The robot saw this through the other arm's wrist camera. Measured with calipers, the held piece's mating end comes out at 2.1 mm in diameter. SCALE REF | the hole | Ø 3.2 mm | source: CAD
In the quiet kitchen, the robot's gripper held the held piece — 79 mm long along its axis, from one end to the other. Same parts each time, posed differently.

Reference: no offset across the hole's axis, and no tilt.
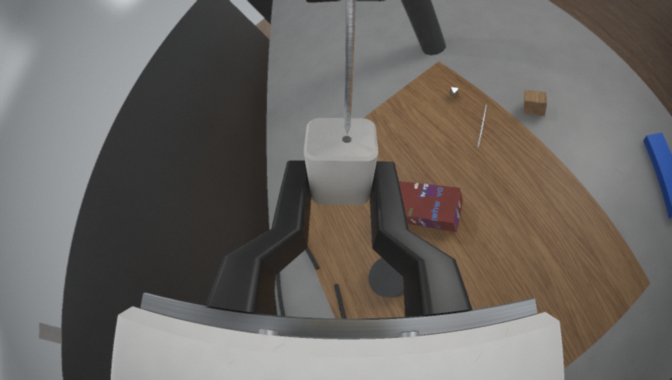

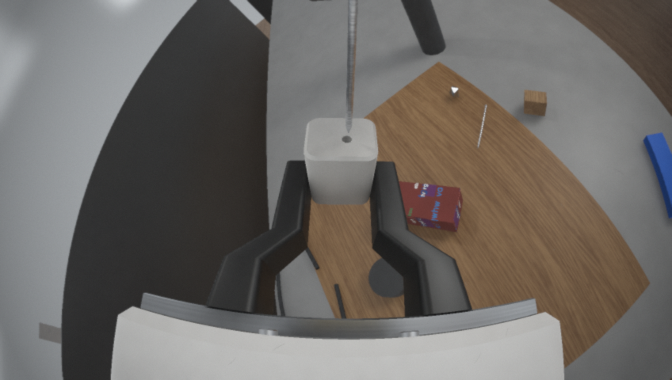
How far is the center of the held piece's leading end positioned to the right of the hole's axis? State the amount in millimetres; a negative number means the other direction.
0
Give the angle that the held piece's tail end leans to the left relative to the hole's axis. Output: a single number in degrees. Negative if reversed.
0
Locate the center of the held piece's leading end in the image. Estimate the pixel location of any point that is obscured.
(348, 132)
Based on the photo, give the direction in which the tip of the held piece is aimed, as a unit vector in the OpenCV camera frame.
[0.01, 0.52, 0.85]

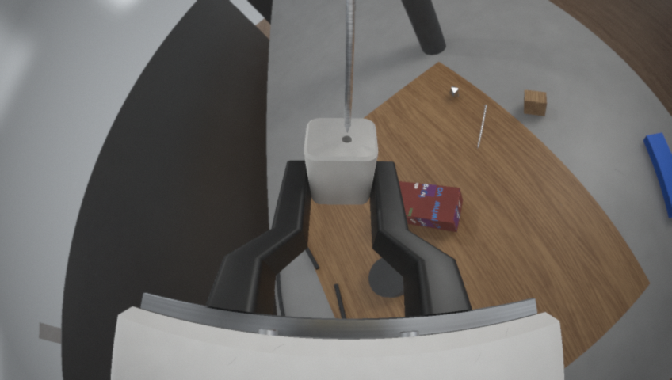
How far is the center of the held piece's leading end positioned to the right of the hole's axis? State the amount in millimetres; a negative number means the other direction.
0
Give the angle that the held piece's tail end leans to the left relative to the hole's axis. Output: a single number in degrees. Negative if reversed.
0
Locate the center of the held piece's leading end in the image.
(347, 132)
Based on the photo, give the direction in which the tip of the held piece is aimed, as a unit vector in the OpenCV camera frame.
[0.01, 0.52, 0.85]

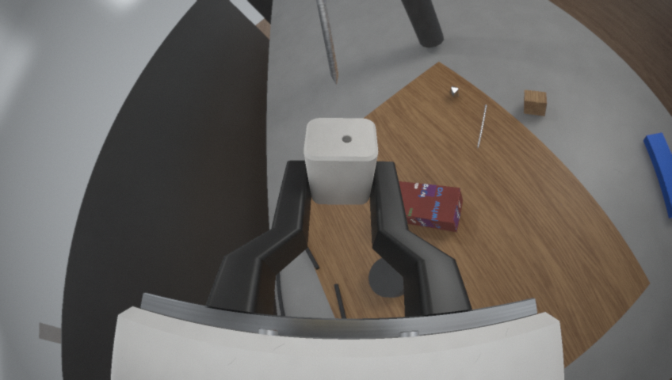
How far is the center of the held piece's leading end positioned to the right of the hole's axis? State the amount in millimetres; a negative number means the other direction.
-3
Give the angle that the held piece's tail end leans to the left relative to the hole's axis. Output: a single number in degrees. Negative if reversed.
7
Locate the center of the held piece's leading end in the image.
(336, 84)
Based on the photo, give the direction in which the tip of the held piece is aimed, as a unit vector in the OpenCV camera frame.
[0.14, 0.51, 0.85]

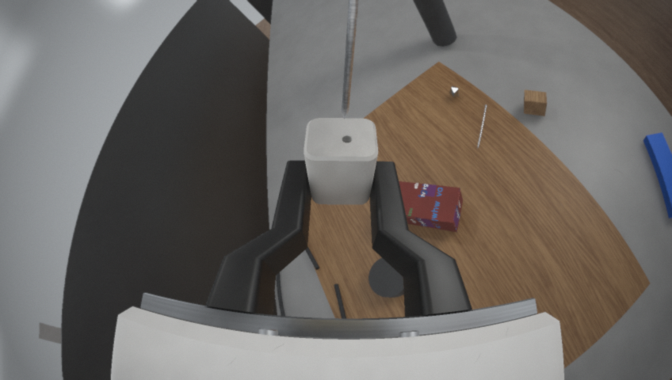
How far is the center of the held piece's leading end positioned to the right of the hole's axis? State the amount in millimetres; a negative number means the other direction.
-1
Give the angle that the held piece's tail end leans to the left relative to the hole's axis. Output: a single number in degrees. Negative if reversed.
-3
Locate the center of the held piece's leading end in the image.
(344, 118)
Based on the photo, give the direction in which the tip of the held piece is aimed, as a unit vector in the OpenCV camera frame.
[-0.03, 0.51, 0.86]

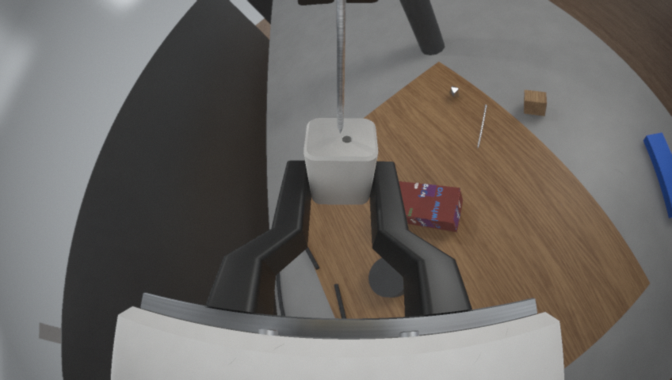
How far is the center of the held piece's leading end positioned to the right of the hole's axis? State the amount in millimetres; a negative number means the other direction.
-2
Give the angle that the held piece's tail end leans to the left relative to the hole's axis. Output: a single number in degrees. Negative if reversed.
0
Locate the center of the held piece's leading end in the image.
(340, 132)
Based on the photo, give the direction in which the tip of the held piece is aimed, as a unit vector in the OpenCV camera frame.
[0.01, 0.52, 0.86]

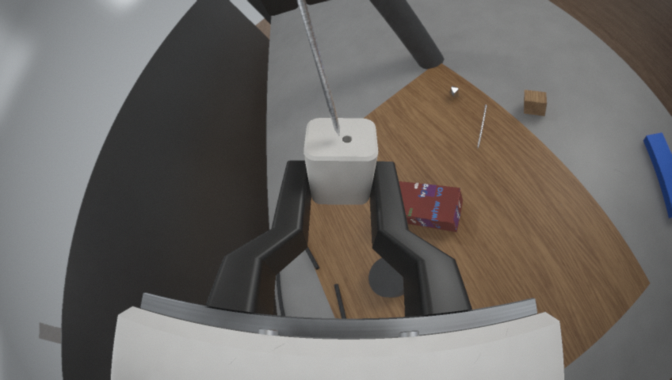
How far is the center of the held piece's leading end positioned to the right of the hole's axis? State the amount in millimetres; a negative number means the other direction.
-3
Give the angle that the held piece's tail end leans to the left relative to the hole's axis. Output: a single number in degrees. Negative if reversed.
13
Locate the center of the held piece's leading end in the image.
(339, 135)
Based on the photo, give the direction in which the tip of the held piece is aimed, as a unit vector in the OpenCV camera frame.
[0.22, 0.69, 0.69]

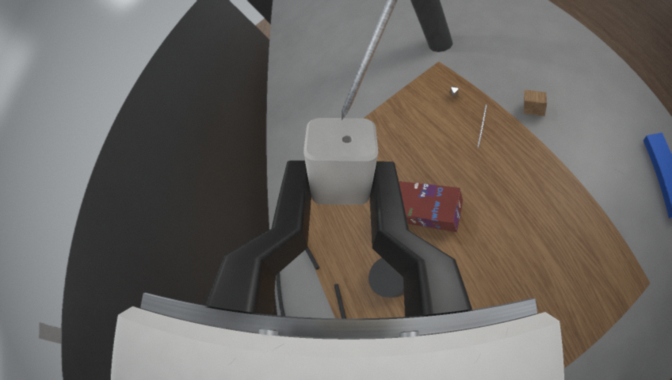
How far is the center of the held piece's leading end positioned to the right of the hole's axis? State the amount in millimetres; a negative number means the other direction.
-2
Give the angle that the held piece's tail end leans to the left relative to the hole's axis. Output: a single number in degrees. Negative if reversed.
-17
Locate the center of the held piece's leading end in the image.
(341, 119)
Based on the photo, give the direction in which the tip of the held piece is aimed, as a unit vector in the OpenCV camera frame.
[-0.29, 0.58, 0.76]
